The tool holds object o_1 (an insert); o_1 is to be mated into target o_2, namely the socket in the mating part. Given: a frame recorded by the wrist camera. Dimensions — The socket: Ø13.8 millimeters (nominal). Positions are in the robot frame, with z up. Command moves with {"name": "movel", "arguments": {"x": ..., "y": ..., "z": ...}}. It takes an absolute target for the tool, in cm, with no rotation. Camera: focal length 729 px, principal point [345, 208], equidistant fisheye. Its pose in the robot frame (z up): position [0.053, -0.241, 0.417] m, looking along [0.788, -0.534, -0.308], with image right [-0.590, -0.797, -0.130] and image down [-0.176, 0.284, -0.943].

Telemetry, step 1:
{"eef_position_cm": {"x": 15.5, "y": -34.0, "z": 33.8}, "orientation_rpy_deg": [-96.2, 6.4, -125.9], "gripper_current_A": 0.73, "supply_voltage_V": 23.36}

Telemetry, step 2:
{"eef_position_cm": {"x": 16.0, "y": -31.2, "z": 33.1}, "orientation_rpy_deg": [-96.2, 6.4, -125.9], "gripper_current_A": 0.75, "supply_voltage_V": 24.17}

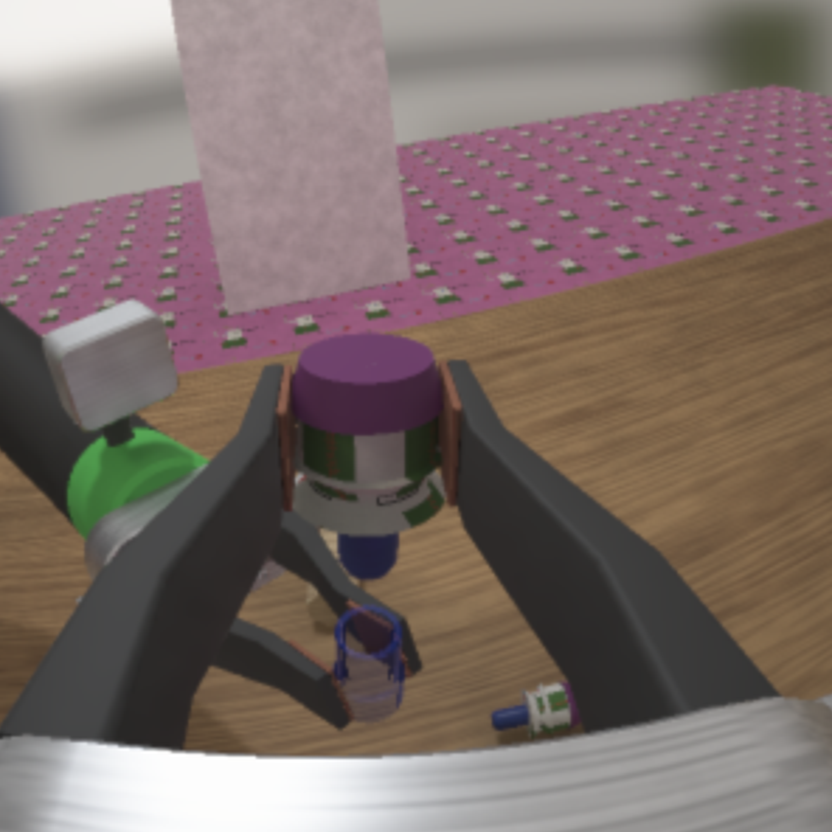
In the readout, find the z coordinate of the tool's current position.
33.1 cm
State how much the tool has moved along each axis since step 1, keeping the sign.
{"x": 0.5, "y": 2.8, "z": -0.7}
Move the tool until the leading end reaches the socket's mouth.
{"name": "movel", "arguments": {"x": 16.5, "y": -31.2, "z": 30.1}}
